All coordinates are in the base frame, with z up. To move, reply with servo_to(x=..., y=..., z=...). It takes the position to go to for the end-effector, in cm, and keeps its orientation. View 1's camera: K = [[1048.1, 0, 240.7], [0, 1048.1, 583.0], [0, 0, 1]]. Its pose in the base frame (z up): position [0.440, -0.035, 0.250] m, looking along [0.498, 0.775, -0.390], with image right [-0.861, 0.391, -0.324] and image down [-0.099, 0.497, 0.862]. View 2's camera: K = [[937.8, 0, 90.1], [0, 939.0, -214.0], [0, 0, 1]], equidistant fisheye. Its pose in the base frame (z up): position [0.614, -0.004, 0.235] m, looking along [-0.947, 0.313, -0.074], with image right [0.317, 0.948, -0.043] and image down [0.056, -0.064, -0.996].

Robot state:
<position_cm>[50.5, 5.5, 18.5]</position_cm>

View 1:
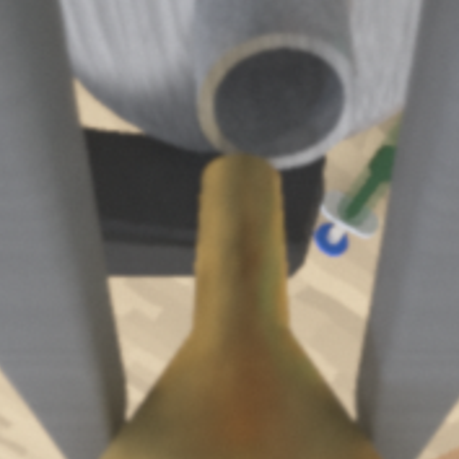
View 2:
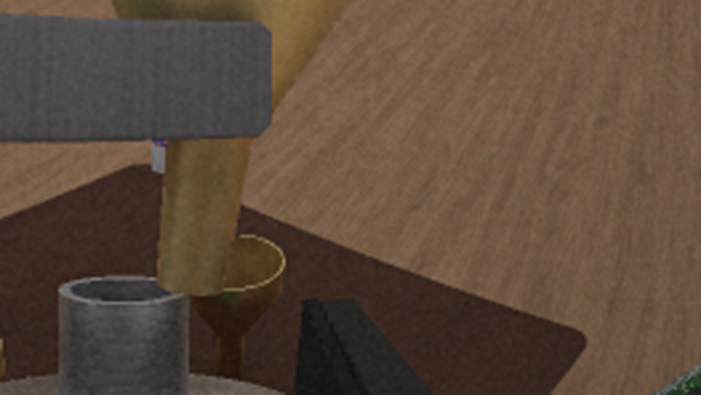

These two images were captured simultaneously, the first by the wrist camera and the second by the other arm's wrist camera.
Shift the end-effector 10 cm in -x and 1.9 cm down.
servo_to(x=40.5, y=5.5, z=16.6)
